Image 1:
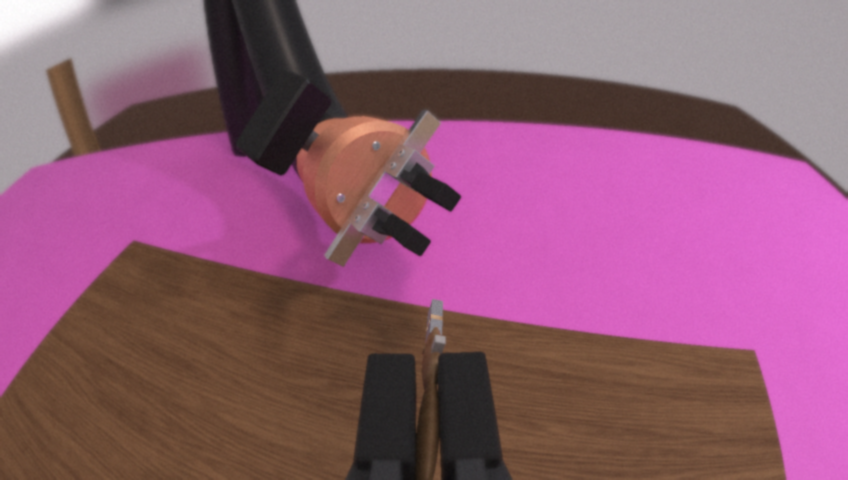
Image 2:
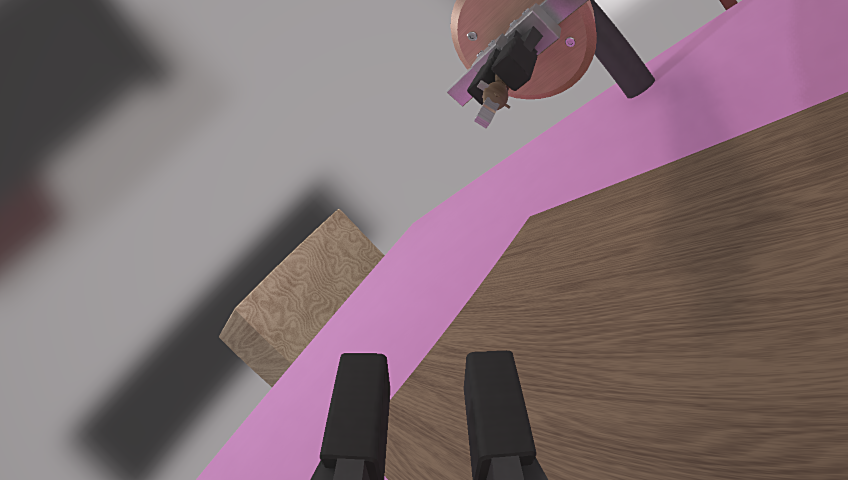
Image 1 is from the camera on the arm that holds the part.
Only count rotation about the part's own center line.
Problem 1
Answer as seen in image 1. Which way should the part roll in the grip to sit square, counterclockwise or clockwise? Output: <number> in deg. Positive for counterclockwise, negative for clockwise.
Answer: 13
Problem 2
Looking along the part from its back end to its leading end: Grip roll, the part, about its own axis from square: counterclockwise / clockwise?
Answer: clockwise
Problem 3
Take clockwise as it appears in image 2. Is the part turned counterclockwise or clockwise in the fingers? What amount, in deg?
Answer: counterclockwise, 13°
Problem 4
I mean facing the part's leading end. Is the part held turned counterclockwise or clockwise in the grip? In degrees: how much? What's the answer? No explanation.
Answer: counterclockwise, 13°
